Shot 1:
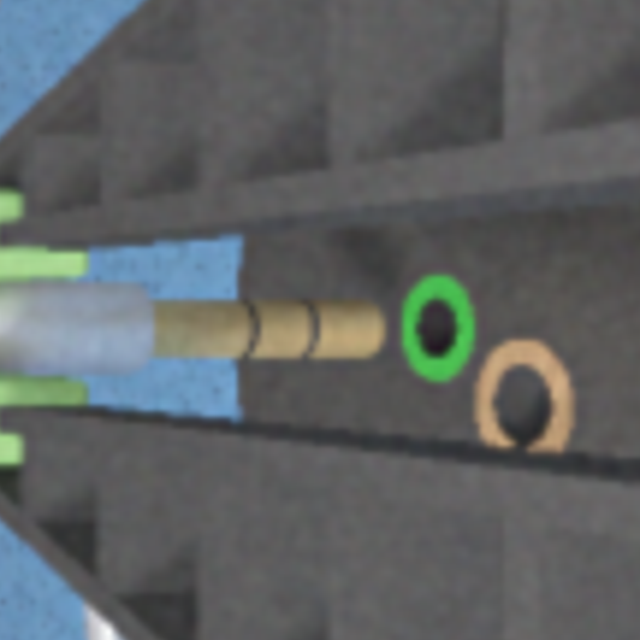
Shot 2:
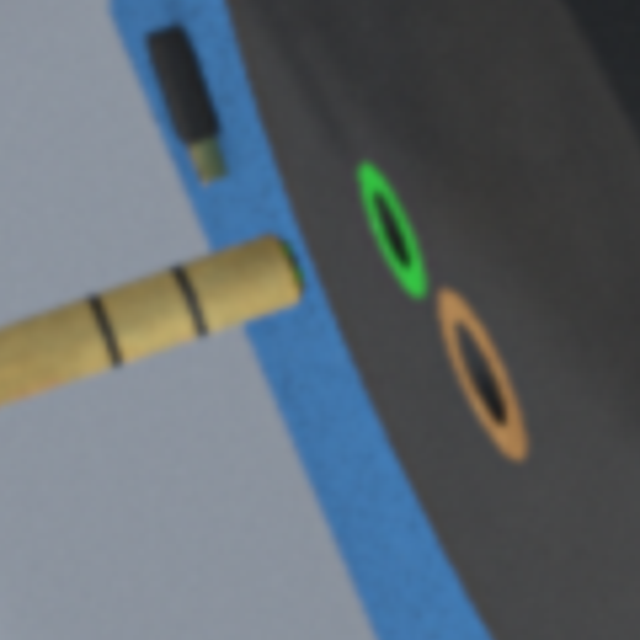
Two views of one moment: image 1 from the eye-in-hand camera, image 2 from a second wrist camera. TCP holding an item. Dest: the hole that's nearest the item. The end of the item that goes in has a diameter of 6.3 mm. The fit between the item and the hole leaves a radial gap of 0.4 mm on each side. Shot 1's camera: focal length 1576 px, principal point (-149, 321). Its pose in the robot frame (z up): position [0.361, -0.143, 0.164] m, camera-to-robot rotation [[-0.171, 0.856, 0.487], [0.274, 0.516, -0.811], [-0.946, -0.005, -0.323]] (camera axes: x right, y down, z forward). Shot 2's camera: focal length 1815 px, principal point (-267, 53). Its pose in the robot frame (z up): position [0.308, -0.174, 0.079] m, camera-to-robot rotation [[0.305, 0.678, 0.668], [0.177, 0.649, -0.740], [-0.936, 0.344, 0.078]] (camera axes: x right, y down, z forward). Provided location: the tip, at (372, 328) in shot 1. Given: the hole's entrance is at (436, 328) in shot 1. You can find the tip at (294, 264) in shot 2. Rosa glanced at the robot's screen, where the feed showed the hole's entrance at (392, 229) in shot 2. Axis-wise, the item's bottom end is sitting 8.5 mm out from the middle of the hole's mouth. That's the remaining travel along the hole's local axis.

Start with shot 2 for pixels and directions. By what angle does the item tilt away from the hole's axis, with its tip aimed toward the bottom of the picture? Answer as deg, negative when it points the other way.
0.0
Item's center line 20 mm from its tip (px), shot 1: (214, 328)
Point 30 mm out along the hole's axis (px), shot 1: (203, 327)
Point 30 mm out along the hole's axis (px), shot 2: (54, 347)
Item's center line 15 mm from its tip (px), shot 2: (126, 322)
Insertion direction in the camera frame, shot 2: [0.94, -0.34, -0.08]
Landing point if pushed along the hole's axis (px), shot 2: (391, 230)
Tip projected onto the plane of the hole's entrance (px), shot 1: (435, 329)
